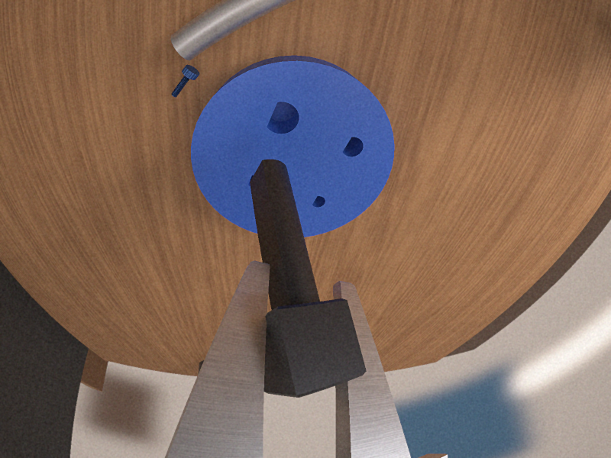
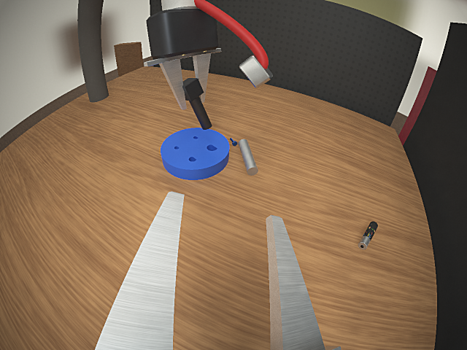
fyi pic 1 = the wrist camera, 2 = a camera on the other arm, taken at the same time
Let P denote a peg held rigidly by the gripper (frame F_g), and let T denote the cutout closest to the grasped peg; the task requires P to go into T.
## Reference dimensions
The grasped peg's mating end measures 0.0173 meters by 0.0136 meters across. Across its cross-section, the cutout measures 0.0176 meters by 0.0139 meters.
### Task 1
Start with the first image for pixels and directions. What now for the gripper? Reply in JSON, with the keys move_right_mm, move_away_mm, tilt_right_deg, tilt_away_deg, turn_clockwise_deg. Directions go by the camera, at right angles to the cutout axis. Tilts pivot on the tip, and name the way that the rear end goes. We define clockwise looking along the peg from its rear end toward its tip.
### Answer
{"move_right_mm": 5.7, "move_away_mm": -11.4, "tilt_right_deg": -10, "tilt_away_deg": -18, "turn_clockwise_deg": -2}
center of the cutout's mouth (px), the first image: x=281, y=118
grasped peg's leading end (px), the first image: x=266, y=173
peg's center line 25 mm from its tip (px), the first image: x=276, y=226
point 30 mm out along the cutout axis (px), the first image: x=281, y=143
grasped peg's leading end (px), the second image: x=207, y=126
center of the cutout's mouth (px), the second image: x=212, y=147
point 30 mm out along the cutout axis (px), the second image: x=212, y=132
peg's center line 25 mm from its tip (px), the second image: x=201, y=113
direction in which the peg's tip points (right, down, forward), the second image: [0.30, 0.65, 0.70]
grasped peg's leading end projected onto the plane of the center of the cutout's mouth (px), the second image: x=207, y=144
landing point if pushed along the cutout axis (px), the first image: x=269, y=137
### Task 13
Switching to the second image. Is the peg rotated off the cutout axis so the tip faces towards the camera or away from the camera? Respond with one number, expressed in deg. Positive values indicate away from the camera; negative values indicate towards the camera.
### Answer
+1.2
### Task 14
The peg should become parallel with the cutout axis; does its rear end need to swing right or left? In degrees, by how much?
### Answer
20.8 degrees right
